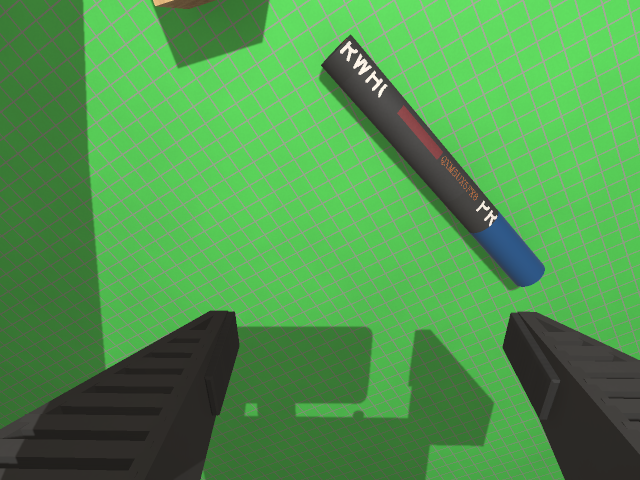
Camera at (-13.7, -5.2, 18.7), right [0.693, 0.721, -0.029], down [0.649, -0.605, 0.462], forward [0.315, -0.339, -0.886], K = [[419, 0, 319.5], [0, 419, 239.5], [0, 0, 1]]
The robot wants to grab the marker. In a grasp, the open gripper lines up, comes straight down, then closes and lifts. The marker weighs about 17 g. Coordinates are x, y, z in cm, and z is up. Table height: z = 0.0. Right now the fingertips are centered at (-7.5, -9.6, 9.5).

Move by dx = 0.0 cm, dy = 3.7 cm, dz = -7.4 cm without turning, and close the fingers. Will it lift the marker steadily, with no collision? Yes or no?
No

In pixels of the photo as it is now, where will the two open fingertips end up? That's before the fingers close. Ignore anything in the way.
(334, 162) and (518, 160)

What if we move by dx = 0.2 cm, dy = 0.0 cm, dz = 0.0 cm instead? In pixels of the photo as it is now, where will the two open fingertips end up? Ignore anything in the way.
(242, 331) and (509, 333)

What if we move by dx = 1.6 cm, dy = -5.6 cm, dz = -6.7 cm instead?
(214, 318) and (369, 319)
